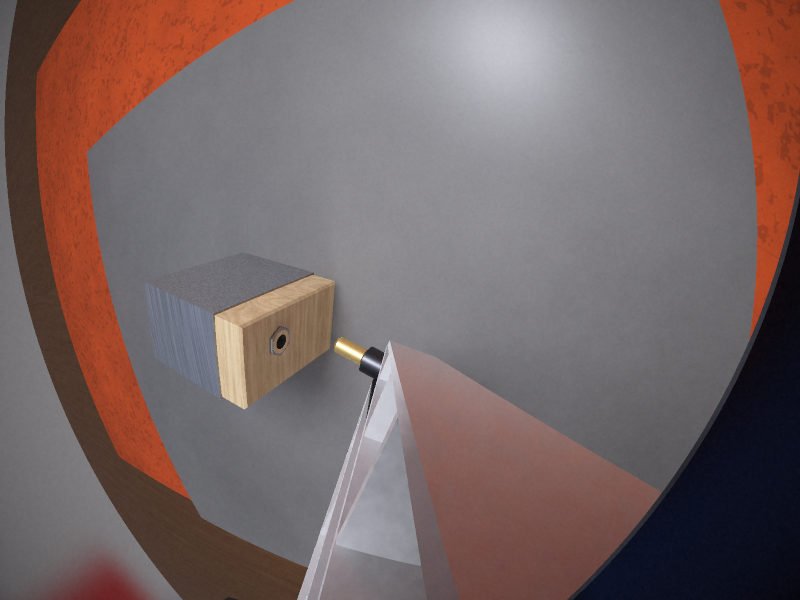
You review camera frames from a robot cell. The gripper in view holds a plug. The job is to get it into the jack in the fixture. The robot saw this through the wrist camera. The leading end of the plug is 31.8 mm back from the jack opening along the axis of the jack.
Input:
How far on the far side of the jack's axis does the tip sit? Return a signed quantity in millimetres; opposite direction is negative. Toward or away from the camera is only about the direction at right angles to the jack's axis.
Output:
-18
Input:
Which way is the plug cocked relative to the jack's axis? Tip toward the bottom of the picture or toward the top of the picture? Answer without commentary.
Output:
Up
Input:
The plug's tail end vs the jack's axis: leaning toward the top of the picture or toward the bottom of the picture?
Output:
Down
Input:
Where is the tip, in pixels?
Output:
(337, 343)
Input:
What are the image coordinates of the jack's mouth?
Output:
(281, 341)
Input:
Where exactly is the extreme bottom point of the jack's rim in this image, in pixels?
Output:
(278, 349)
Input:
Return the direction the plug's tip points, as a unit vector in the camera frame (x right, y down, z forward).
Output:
[-0.88, -0.41, 0.24]
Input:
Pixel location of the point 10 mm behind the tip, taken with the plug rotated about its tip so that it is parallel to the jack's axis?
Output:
(364, 353)
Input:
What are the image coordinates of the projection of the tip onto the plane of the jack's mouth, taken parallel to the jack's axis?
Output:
(263, 315)
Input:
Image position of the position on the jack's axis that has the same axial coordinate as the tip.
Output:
(349, 369)
